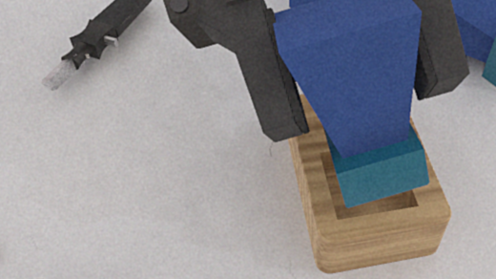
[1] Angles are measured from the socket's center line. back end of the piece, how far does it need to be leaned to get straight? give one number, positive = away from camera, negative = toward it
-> -10°
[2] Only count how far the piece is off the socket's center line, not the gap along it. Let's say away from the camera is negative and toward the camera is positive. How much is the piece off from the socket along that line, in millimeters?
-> +6.0 mm
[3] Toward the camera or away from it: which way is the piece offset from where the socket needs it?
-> Toward
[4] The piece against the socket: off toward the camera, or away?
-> toward the camera
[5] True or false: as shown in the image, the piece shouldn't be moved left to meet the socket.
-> False
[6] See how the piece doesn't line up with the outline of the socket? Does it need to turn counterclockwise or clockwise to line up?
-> counterclockwise
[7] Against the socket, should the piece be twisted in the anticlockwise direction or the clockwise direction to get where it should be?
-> anticlockwise
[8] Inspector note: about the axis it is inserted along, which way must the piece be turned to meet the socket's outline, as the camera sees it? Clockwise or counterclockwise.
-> counterclockwise
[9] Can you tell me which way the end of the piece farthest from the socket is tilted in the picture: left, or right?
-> Left
